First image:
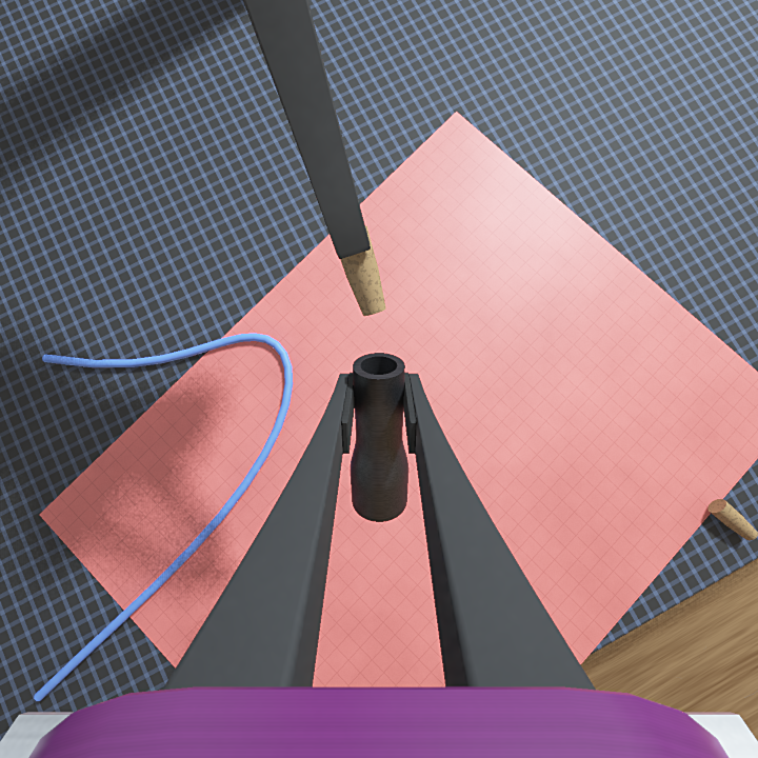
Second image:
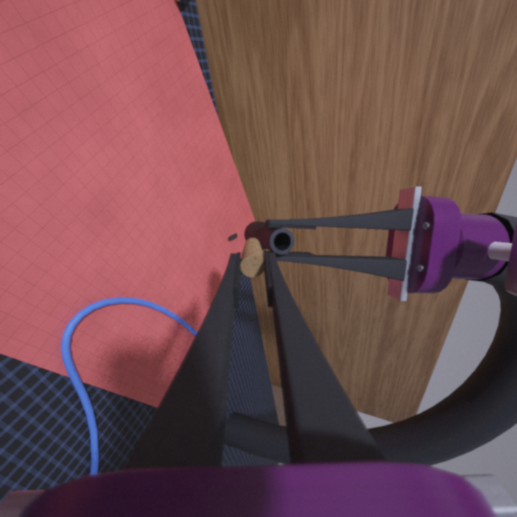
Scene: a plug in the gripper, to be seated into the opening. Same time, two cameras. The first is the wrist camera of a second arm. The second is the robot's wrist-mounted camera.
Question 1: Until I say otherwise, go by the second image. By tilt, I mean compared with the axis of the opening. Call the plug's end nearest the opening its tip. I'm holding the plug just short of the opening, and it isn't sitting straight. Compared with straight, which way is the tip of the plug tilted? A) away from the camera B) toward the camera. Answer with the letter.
A
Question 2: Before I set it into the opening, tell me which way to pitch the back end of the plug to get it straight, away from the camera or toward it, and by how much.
Away from the camera by 7°
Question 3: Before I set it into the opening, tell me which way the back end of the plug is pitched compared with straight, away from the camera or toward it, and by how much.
Toward the camera by 7°
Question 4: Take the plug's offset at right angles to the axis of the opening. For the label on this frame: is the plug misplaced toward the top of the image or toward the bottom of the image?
Bottom
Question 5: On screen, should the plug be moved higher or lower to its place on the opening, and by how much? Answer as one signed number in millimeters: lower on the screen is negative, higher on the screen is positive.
+9.4 mm
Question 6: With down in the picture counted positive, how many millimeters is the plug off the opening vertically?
9.4 mm
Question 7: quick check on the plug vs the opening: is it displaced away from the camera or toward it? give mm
toward the camera, 24.6 mm
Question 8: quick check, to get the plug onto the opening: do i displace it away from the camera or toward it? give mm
away from the camera, 24.6 mm
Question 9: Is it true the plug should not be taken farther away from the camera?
No
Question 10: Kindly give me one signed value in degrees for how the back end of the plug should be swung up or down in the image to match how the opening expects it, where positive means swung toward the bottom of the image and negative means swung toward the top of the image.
-20°
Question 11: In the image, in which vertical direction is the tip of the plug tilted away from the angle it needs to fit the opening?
Up
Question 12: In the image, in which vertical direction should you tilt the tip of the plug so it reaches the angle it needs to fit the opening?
Down
